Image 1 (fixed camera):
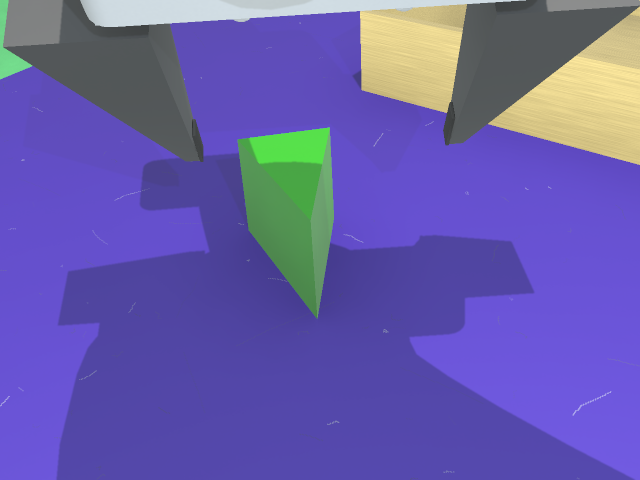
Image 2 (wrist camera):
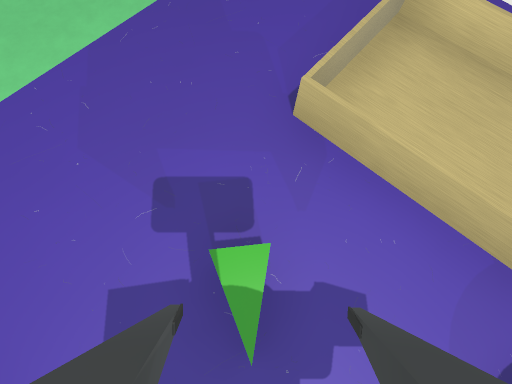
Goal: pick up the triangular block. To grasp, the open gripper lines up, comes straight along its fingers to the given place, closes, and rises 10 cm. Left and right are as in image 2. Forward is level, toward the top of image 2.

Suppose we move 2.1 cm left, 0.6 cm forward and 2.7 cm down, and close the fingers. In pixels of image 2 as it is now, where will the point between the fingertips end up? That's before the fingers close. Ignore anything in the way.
[222, 299]

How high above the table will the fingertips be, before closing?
2.2 cm

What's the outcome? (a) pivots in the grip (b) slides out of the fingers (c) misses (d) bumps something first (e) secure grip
e

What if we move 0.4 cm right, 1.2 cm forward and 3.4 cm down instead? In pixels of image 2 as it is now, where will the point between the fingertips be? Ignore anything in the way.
[268, 288]

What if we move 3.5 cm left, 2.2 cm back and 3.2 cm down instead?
[194, 358]

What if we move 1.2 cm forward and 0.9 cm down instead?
[264, 285]

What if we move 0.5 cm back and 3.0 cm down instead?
[262, 321]

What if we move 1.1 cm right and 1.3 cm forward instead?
[288, 280]

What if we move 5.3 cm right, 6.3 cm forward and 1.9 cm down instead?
[352, 195]

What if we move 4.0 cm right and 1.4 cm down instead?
[345, 311]
